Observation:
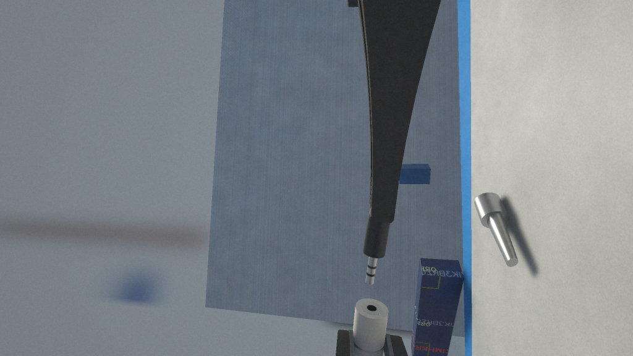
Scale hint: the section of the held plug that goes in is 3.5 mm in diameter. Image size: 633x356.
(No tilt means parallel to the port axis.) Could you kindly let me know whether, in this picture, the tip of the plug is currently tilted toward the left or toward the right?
The tip is tilted toward the left.

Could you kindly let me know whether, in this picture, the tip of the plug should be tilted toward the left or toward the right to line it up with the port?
The tip should be tilted toward the right.

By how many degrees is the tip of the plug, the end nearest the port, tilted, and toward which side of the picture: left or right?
2.2° to the left

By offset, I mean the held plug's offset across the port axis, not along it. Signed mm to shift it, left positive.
-2 mm
